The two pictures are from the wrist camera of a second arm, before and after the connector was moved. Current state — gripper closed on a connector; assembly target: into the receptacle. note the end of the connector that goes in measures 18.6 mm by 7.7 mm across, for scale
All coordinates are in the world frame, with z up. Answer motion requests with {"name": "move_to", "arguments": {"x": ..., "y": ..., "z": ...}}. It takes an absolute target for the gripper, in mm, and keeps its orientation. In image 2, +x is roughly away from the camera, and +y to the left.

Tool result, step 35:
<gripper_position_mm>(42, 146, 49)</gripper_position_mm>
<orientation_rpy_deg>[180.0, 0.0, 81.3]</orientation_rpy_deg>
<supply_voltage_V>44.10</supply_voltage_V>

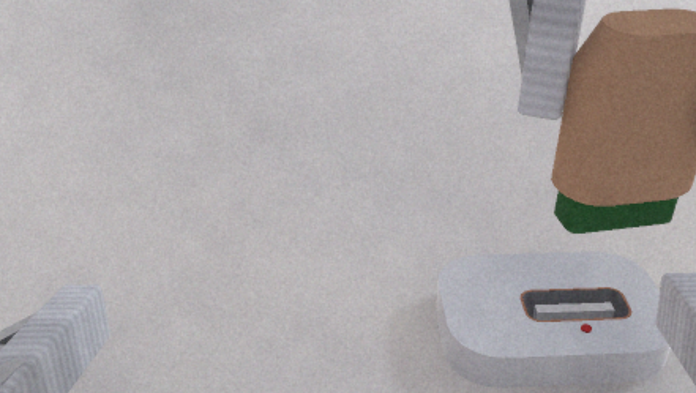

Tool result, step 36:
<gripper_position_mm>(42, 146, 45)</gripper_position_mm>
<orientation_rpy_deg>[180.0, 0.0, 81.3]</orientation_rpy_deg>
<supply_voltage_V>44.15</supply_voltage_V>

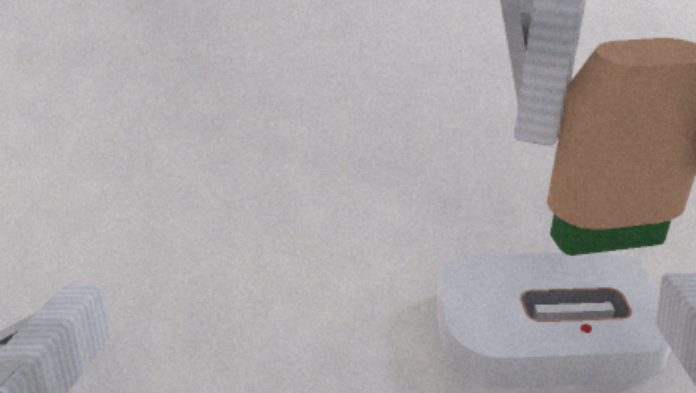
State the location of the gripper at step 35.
(42, 146, 49)
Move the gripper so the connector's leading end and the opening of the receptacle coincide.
{"name": "move_to", "arguments": {"x": 48, "y": 148, "z": 25}}
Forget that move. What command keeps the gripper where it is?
{"name": "move_to", "arguments": {"x": 42, "y": 146, "z": 45}}
